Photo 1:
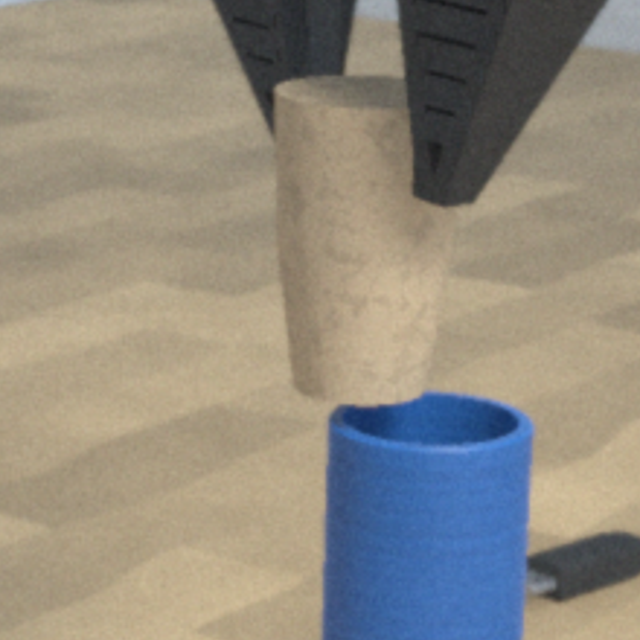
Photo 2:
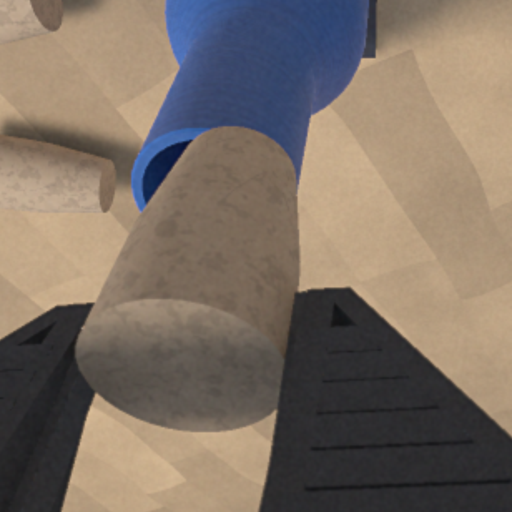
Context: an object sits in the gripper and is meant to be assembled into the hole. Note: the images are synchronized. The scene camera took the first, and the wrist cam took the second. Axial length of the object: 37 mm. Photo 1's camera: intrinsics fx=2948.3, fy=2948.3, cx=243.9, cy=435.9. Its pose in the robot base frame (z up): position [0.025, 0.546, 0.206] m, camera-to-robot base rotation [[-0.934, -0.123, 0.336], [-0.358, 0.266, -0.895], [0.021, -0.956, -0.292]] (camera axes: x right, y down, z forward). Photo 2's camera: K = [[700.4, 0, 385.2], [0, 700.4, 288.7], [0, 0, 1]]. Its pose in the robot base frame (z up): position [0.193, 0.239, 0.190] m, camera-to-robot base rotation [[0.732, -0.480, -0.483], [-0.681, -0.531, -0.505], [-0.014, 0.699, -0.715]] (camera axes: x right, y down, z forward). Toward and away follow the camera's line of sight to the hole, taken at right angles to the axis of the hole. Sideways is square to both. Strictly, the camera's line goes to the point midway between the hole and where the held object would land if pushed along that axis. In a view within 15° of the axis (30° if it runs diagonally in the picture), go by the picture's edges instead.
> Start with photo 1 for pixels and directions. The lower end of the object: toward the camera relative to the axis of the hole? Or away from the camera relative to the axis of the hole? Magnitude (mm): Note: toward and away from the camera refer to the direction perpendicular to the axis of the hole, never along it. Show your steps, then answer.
Photo 1: tip at (359, 386), hole at (430, 418)
Photo 2: tip at (239, 175), hole at (213, 199)
Let g be the gap along the axis, d the offset away from photo 1's camera, and s the offset to the right in photo 1
s ≈ -9.0 mm
In photo 1 it looks 3.7 mm out along the axis: 0.96 g + 0.28 d = 3.7
In photo 2 it looks 2.6 mm across the axis (right is positive): 0.99 d - 0.11 s = 2.6
Solving: g = 3.4 mm, d = 1.6 mm
Answer: Away, 1.6 mm
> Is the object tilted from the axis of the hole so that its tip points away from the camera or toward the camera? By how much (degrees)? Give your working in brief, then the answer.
If it were straight, the object would be seen about 74° from end-on
It's seen about 74° from end-on
Its back end leans 74 - 74 = 0°
Answer: 0°
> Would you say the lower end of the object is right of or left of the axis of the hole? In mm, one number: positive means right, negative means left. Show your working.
Tip at (359, 386), hole at (430, 418)
Gap along the axis ≈ 3.4 mm
Pushed straight in, it lands at (358, 412)
Its miss has a component of 72.2 px left
Scale that way ≈ 8.04 px/mm
Offset = 72.2 / 8.04 = 9.0 mm
Answer: -9.0
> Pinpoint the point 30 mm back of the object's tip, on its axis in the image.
(367, 149)
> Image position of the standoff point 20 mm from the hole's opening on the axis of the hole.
(437, 262)
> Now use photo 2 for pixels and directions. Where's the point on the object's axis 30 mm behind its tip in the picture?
(197, 325)
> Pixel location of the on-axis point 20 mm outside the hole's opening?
(185, 288)
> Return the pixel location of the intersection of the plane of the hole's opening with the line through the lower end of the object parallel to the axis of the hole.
(243, 162)
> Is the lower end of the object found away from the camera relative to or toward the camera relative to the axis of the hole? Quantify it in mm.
Toward, 8.7 mm
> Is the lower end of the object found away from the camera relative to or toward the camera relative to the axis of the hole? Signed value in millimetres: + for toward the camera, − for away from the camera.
+8.7
